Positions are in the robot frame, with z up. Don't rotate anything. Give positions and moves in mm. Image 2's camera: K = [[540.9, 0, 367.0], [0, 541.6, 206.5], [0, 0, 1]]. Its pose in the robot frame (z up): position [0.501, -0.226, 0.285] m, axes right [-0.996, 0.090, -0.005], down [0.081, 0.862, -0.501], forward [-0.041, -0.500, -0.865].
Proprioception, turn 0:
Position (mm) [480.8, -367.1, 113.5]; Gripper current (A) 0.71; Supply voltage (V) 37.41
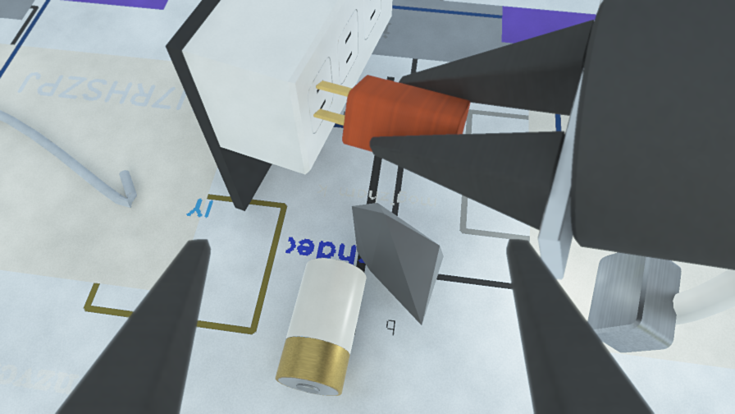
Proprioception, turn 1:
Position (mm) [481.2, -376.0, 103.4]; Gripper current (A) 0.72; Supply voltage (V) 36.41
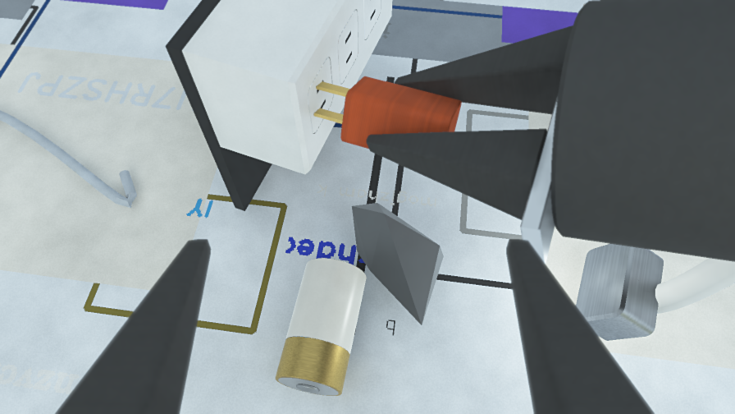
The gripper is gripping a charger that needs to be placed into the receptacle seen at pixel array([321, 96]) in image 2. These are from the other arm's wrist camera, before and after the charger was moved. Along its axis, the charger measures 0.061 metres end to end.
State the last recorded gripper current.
0.72 A

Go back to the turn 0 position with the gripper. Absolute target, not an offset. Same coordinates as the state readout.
[480.8, -367.1, 113.5]
